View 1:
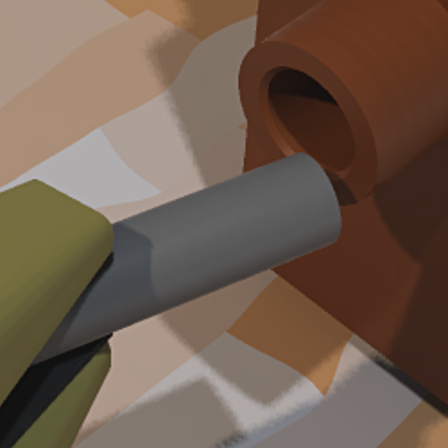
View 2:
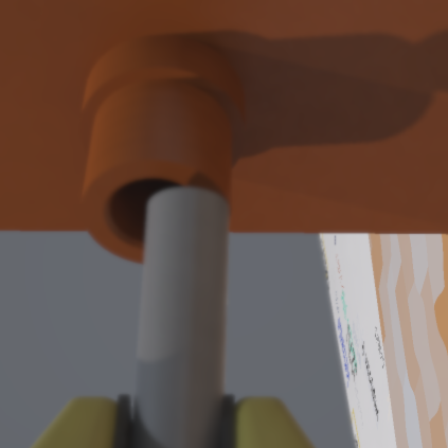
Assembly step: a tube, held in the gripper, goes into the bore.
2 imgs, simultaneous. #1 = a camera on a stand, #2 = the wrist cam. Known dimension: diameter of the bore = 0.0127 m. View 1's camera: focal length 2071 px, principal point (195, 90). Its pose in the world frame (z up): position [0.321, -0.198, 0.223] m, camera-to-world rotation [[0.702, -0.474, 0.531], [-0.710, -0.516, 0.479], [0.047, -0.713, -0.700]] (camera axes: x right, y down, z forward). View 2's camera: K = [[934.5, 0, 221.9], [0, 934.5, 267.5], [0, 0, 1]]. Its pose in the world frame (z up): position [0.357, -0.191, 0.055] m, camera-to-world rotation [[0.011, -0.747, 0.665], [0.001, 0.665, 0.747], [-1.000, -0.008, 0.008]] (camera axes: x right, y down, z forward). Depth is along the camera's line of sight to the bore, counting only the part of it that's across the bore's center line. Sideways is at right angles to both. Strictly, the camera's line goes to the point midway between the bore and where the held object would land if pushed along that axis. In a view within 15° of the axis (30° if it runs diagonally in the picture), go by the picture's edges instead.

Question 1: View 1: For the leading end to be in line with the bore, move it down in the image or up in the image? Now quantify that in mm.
6.9 mm up

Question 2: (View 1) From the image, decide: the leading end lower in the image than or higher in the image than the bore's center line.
Lower

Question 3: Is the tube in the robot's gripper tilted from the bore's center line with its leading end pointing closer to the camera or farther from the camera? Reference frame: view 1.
Closer

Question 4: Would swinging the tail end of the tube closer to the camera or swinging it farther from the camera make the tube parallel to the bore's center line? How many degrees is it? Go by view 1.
7° closer
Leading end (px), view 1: (314, 198)
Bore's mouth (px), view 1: (306, 124)
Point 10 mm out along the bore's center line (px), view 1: (242, 170)
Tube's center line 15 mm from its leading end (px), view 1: (192, 246)
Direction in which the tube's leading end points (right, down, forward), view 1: [0.86, -0.31, 0.40]
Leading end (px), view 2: (188, 208)
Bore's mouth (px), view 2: (156, 215)
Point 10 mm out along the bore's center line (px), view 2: (151, 271)
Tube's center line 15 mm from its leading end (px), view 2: (183, 316)
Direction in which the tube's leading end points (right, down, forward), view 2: [0.03, -0.90, 0.44]
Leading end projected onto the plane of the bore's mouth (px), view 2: (189, 187)
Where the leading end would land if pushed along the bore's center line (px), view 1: (338, 180)

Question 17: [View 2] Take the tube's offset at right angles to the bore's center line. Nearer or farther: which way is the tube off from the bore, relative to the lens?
Nearer

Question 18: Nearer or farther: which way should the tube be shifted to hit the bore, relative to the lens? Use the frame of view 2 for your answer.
Farther
